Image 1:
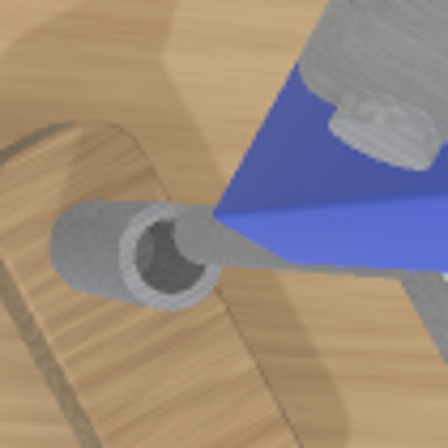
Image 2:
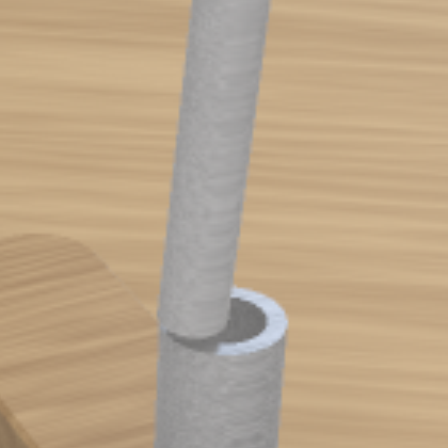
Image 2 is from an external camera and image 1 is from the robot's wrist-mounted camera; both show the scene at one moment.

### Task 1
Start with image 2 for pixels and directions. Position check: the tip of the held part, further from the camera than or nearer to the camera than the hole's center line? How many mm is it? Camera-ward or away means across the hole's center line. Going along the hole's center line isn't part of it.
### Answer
2.6 mm nearer

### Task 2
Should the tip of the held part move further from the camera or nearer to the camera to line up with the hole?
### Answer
Further

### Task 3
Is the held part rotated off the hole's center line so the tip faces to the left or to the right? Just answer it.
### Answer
Left

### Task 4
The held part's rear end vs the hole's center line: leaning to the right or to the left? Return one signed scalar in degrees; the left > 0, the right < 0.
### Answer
-3.5
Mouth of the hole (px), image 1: (171, 256)
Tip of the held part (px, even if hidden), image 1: (199, 234)
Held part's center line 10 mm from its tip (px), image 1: (234, 234)
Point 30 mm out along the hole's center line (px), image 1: (304, 273)
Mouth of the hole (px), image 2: (223, 319)
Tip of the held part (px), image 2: (191, 327)
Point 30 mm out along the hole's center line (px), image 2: (239, 46)
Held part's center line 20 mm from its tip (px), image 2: (212, 153)
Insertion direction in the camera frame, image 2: [0.01, 0.75, 0.66]
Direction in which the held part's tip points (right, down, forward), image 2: [-0.05, 0.73, 0.68]
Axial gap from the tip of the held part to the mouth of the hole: 0.6 mm
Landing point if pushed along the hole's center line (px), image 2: (190, 332)
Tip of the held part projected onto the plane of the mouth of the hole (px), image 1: (196, 234)
